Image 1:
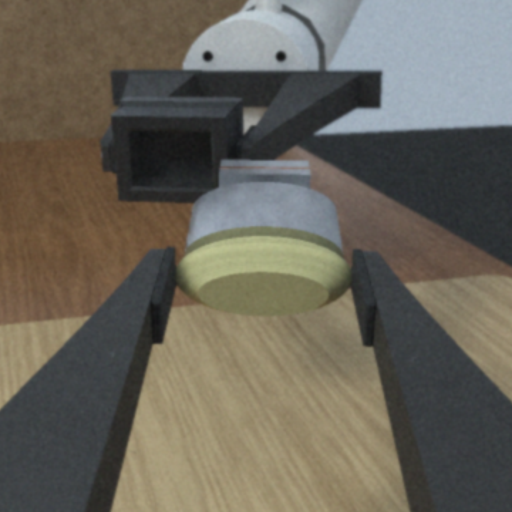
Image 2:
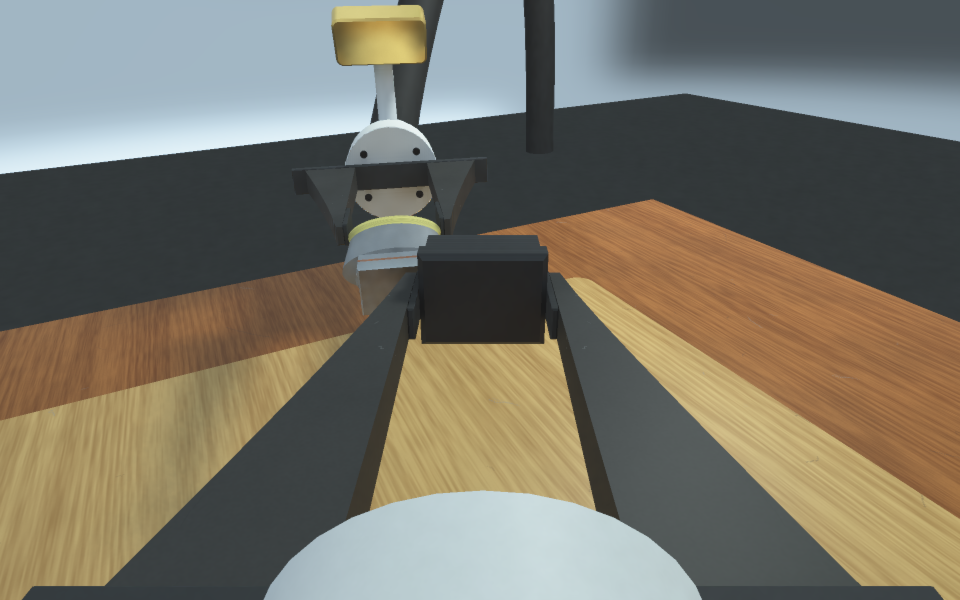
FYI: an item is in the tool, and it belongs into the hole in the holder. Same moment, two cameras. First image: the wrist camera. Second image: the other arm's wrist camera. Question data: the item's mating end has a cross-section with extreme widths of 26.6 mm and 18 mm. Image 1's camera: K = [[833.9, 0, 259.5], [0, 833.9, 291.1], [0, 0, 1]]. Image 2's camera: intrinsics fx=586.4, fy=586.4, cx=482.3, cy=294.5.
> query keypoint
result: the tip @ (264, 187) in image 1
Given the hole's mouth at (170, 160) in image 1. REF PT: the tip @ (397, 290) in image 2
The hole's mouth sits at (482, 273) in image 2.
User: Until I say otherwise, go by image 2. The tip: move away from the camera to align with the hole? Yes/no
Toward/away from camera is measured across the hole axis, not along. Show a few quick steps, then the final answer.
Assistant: Image 2: tip at (397, 290), hole at (482, 273)
Image 1: tip at (264, 187), hole at (170, 160)
Let g be the gap along the axis, d the offset away from image 2's camera, and s the offset to the right in image 2
s ≈ -28.6 mm
In image 2 it looks -6.0 mm out along the axis: 0.38 g - 0.91 d - 0.17 s = -6.0
In image 1 it looks -14.9 mm out along the axis: 0.36 g + 0.51 d + 0.78 s = -14.9
Solving: g = 2.3 mm, d = 12.9 mm
Answer: no

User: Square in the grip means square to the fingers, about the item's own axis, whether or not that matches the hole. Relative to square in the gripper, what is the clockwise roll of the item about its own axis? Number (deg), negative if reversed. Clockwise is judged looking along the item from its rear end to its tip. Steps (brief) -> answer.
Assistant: Across its tip, its midline runs from (361, 293) to (432, 287)
Square in the fingers, that would run from (361, 293) to (432, 287)
So it's rolled about 0°
Answer: 0

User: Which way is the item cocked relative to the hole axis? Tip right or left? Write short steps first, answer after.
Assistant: Tip at (397, 290)
50 mm back along its center line: (395, 246)
If it were straight, that would be at (412, 243)
The difference has a component of 16.5 px left
At about 2.32 px/mm, that's 16.5 / 2.32 = 7.1 mm
Its rear end leans asin(7.1 / 50) = 8° that way, so its tip points right
Answer: right

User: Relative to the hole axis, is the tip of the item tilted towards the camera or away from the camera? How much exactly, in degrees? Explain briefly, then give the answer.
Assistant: Tip at (397, 290)
50 mm back along its center line: (395, 246)
If it were straight, that would be at (412, 243)
The difference has a component of 5.4 px away from the camera
At about 2.16 px/mm, that's 5.4 / 2.16 = 2.5 mm
Its rear end leans asin(2.5 / 50) = 3° that way, so its tip points towards the camera
Answer: towards, 3°

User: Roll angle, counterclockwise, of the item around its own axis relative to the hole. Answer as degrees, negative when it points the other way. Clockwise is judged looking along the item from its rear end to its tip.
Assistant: -2
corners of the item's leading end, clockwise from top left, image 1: (223, 160), (305, 161), (304, 213), (224, 212)
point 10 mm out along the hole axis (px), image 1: (161, 168)
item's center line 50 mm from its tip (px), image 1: (263, 247)
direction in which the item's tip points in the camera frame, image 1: [0.01, -0.42, 0.91]
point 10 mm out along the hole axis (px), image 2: (482, 263)
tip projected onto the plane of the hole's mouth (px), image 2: (396, 292)
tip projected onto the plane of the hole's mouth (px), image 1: (265, 185)
